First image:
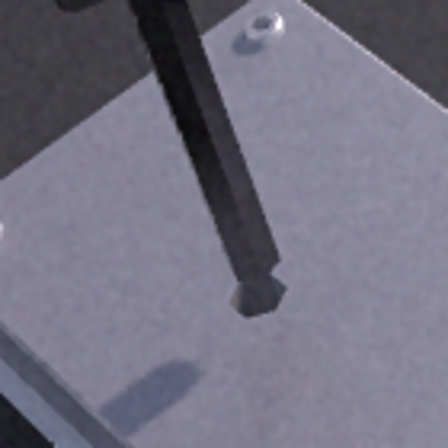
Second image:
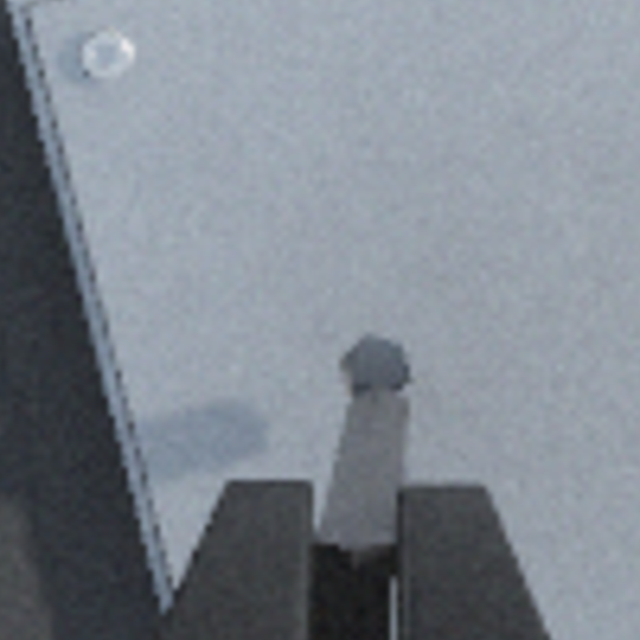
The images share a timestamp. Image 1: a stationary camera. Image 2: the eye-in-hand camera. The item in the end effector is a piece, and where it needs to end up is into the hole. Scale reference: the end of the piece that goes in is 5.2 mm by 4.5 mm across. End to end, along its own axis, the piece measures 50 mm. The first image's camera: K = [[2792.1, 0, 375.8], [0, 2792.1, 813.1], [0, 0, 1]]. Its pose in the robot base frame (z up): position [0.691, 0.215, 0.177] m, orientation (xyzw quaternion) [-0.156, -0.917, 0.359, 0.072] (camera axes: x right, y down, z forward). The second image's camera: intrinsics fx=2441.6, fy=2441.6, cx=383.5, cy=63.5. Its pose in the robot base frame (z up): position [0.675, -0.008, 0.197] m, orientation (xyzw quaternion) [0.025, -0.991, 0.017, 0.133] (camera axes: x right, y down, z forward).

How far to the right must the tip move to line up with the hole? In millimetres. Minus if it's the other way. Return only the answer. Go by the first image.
-0.8
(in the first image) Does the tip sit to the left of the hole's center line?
No
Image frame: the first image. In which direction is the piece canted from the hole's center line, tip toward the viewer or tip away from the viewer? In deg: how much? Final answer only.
0°
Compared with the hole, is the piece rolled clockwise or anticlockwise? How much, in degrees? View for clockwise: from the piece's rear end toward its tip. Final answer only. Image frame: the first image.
Clockwise, 15°
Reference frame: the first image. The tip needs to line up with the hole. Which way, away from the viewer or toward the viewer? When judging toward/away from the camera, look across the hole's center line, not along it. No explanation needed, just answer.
Away
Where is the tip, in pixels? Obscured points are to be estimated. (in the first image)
(255, 263)
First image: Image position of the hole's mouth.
(257, 295)
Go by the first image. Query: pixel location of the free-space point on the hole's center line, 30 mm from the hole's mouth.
(169, 61)
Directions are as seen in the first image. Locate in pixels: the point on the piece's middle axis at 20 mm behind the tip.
(196, 107)
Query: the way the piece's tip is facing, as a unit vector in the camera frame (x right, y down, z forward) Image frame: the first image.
[0.22, 0.52, 0.83]
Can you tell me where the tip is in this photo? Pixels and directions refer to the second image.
(379, 417)
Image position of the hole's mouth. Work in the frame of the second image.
(375, 370)
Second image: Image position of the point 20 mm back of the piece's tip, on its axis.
(369, 475)
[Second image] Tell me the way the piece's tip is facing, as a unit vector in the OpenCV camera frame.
[0.03, -0.05, 1.00]
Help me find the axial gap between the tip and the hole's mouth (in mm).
6.2 mm
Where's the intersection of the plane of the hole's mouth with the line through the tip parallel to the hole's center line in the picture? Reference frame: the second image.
(381, 401)
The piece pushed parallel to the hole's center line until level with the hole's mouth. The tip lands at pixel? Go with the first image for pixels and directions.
(272, 308)
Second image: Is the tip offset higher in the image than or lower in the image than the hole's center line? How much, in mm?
Lower, 2.4 mm
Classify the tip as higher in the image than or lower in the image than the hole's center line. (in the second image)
Lower
